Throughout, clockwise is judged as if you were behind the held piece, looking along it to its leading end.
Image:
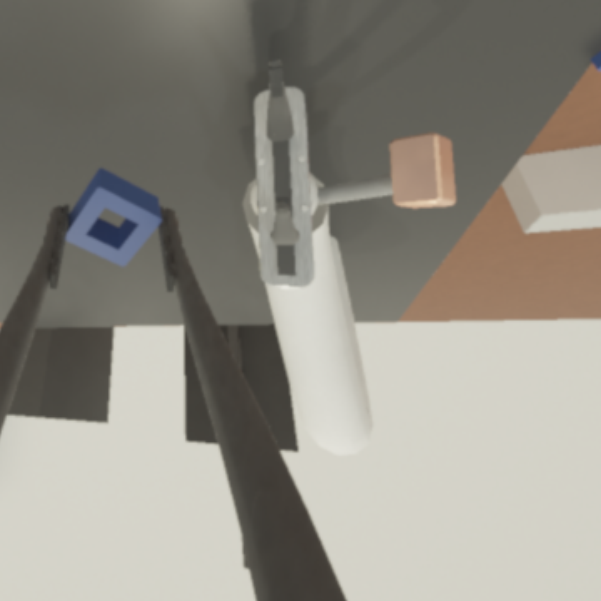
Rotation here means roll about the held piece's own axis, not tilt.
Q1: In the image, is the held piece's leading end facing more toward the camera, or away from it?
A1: away

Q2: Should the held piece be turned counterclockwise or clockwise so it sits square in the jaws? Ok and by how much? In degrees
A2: counterclockwise, 30 degrees
